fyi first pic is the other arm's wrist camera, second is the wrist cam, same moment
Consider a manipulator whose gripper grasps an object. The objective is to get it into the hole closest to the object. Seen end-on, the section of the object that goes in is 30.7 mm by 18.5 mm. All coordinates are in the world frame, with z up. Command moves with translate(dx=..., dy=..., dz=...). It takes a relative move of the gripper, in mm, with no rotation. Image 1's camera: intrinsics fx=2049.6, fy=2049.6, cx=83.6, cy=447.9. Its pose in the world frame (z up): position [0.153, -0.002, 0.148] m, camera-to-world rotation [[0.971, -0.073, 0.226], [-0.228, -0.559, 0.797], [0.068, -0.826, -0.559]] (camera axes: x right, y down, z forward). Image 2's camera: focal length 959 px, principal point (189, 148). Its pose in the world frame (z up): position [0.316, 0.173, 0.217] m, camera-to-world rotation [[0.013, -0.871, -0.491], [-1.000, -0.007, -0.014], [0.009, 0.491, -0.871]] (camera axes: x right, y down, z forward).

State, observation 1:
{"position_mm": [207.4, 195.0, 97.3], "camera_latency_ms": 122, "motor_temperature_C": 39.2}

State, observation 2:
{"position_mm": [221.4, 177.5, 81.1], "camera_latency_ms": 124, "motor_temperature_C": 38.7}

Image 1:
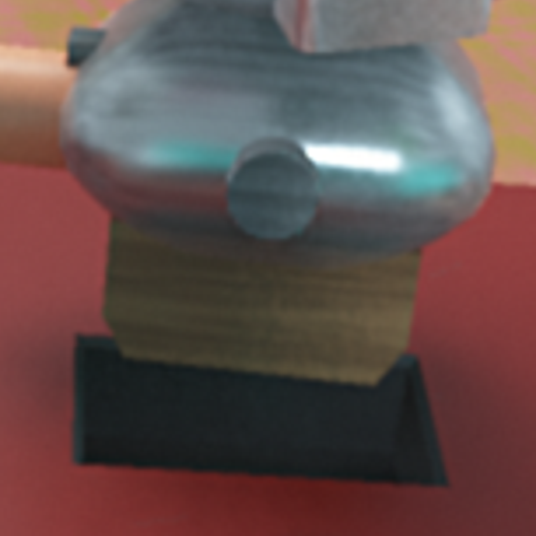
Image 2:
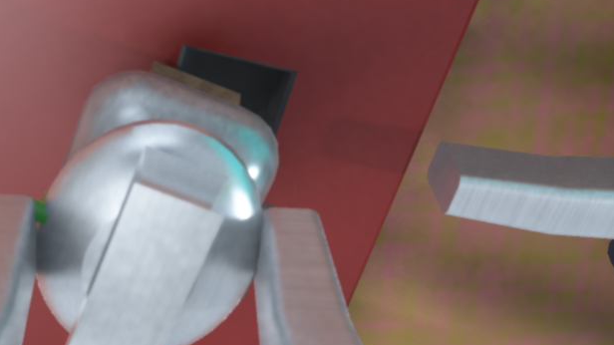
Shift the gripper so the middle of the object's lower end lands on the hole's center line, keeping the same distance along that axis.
translate(dx=-2.3, dy=-9.3, dz=0.0)
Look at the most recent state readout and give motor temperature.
38.7 C
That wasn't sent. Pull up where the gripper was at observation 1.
[207.4, 195.0, 97.3]
